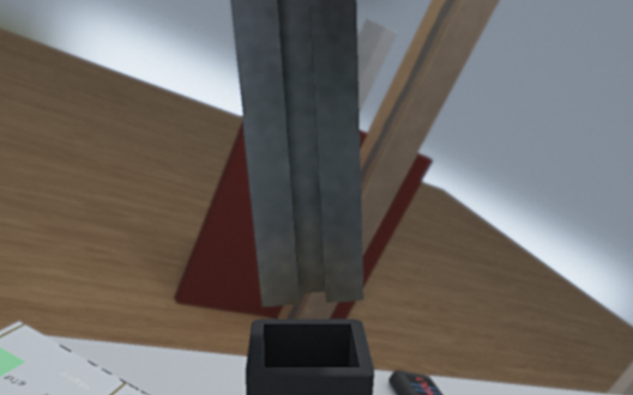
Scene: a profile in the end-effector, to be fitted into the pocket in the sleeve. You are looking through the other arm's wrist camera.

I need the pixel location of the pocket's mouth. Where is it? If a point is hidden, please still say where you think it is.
(308, 344)

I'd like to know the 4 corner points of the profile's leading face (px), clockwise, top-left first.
(267, 271), (355, 265), (363, 300), (262, 306)

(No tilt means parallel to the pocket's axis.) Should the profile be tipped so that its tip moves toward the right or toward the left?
Its tip should move toward the left.

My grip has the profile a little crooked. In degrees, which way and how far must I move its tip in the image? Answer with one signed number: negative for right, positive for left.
4°

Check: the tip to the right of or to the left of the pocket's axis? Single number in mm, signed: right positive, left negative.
0.5

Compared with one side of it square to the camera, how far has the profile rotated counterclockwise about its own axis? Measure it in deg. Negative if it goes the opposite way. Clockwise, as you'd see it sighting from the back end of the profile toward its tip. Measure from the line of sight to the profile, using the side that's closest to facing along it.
0

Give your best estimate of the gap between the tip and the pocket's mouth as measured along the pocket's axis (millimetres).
15.1 mm

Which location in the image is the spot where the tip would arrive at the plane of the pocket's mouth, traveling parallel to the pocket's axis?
(310, 347)

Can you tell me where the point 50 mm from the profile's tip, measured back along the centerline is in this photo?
(294, 18)

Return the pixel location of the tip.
(311, 284)

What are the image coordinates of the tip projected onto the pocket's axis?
(309, 281)
